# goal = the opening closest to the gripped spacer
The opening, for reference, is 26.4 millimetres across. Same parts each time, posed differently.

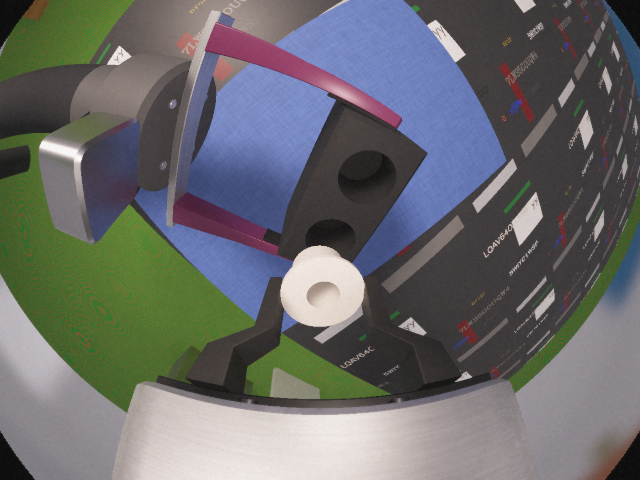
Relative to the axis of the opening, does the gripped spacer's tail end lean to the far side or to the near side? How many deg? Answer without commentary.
Near side, 17°

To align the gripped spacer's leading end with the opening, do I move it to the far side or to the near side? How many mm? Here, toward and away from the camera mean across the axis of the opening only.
Near side, 0.3 mm
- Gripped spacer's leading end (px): (318, 269)
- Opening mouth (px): (330, 240)
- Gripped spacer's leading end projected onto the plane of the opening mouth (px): (318, 241)
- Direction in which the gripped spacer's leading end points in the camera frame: [-0.10, -0.37, 0.92]

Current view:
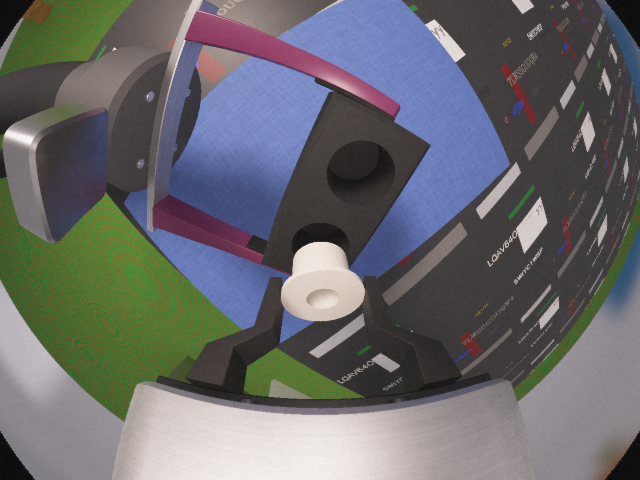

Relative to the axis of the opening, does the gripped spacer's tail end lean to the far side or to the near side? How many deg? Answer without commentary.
Far side, 2°

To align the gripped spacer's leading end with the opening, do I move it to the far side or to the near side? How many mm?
Near side, 3.8 mm
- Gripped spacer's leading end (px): (320, 262)
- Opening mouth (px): (320, 247)
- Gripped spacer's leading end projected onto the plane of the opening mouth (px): (320, 254)
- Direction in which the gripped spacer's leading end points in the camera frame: [-0.06, -0.62, 0.78]

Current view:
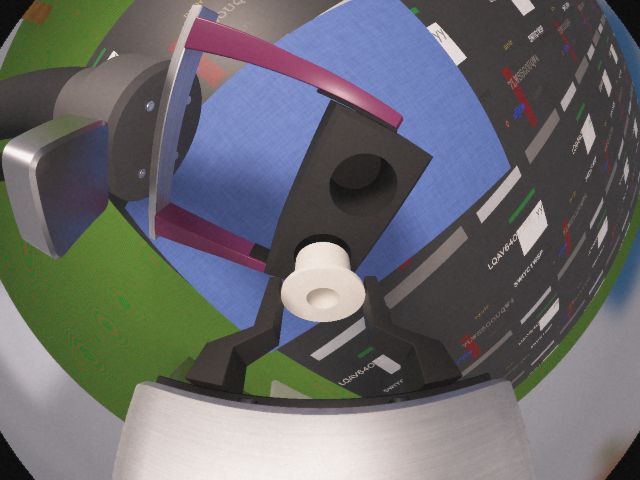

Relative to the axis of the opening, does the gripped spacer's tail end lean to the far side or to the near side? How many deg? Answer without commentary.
0°

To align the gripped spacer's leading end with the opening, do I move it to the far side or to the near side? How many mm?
0.0 mm
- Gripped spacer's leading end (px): (322, 263)
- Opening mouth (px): (322, 257)
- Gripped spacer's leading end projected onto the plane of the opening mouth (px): (322, 257)
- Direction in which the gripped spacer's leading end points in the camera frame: [0.00, -0.59, 0.81]

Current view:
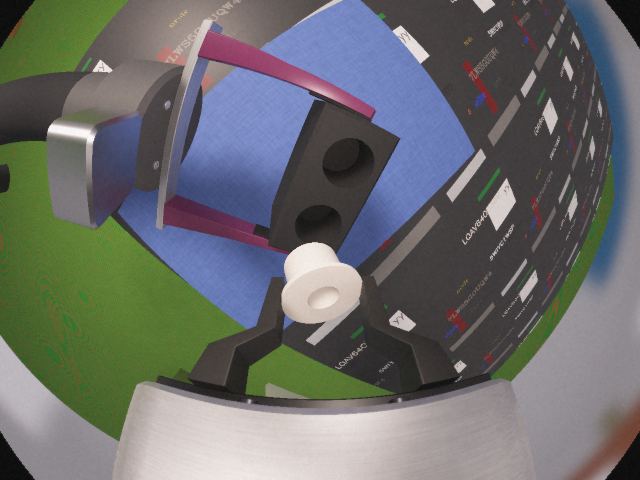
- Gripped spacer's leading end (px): (310, 264)
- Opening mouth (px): (318, 226)
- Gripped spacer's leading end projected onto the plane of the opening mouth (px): (305, 227)
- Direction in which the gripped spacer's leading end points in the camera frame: [-0.28, -0.56, 0.78]

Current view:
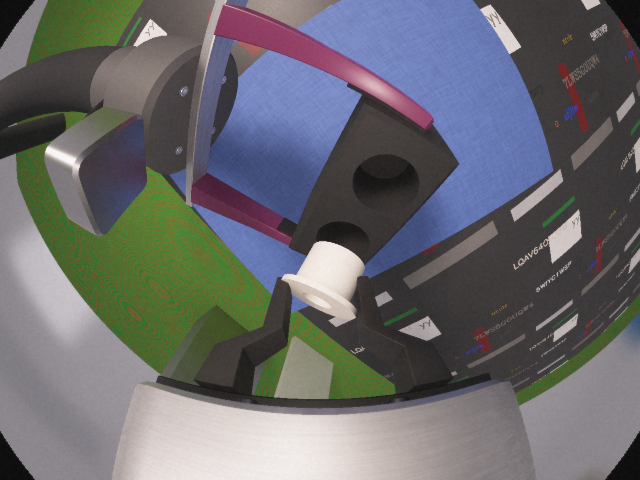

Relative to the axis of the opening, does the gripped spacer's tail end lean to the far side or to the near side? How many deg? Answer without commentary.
Far side, 15°

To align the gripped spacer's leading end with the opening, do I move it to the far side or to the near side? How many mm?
Far side, 6.7 mm
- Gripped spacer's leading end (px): (338, 258)
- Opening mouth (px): (342, 241)
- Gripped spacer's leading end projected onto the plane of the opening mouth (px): (343, 232)
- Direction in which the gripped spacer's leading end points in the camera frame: [0.44, -0.78, 0.43]

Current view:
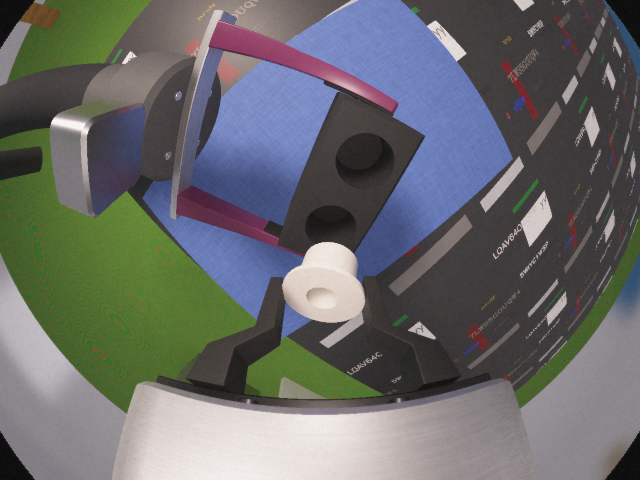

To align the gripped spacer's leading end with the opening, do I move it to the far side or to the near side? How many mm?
Near side, 4.1 mm
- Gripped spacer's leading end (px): (330, 263)
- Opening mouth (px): (330, 228)
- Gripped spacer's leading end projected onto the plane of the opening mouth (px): (331, 235)
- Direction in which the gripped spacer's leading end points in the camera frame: [0.19, -0.58, 0.79]
